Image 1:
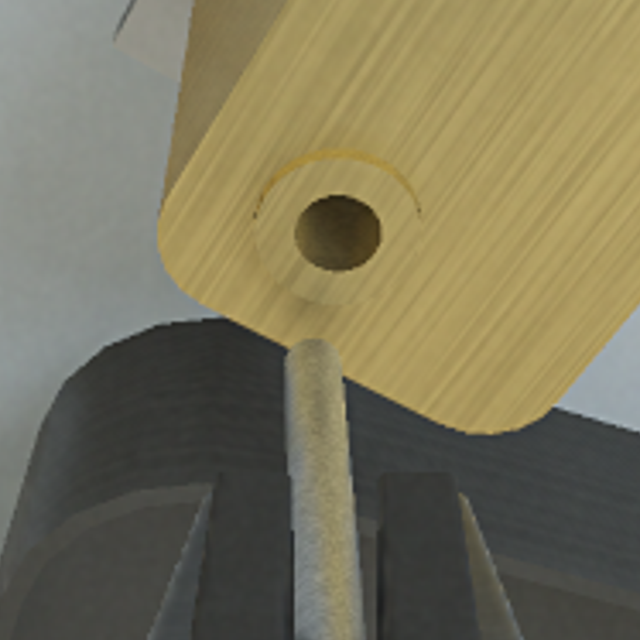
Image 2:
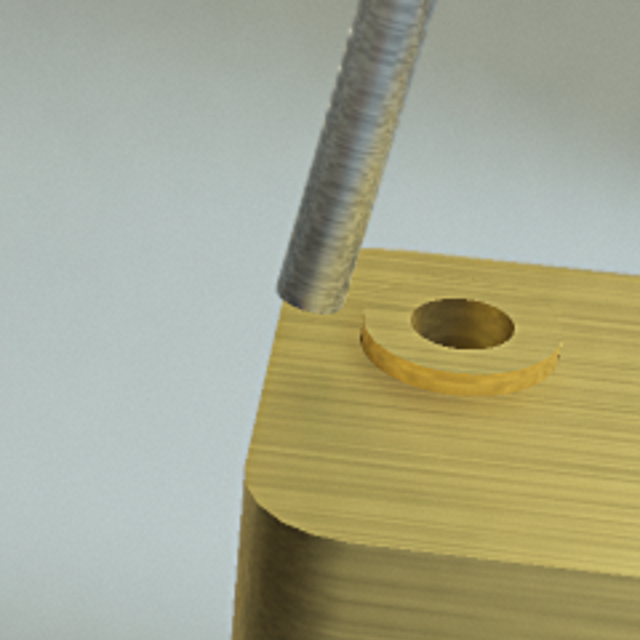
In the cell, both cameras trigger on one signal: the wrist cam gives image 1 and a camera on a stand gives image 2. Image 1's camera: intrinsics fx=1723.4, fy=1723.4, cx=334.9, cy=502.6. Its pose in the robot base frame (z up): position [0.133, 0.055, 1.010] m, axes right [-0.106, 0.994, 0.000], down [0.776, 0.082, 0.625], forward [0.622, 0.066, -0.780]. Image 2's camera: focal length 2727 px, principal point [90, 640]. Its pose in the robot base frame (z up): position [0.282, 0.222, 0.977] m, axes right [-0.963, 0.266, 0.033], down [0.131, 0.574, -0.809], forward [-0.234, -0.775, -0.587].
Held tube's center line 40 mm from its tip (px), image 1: [326, 596]
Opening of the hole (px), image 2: [462, 323]
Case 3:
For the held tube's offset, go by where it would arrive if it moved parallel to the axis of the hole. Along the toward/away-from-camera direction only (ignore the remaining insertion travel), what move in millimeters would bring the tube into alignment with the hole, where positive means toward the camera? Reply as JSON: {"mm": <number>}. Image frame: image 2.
{"mm": -3.7}
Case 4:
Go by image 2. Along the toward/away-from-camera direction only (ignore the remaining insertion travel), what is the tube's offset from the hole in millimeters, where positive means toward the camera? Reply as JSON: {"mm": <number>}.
{"mm": 3.7}
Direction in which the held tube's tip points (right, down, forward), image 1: [-0.03, -0.47, 0.88]
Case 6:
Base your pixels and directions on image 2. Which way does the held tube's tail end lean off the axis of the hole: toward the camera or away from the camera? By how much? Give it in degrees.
Away, 4°
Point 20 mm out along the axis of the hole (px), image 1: [338, 364]
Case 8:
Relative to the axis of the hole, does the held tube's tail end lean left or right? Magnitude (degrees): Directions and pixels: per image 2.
Right, 10°
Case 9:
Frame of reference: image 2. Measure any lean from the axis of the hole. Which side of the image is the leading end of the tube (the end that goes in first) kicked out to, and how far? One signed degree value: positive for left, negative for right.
10°
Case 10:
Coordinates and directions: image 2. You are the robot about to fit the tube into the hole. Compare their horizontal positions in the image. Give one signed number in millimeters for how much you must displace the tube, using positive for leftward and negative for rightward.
-11.1 mm
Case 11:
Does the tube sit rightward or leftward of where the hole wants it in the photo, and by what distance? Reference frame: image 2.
Leftward, 11.1 mm
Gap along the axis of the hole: 3.0 mm
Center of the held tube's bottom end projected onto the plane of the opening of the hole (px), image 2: [306, 333]
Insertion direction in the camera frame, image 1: [0.00, -0.63, 0.78]
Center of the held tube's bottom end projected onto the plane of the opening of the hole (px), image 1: [313, 345]
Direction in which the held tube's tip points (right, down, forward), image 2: [-0.22, 0.81, 0.54]
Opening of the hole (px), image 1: [338, 234]
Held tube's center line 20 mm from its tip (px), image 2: [387, 33]
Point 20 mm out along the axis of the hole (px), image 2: [495, 65]
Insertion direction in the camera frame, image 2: [-0.03, 0.81, 0.59]
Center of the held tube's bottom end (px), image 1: [313, 364]
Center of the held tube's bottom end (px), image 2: [309, 296]
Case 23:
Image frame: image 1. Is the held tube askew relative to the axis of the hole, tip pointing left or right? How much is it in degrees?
Left, 2°
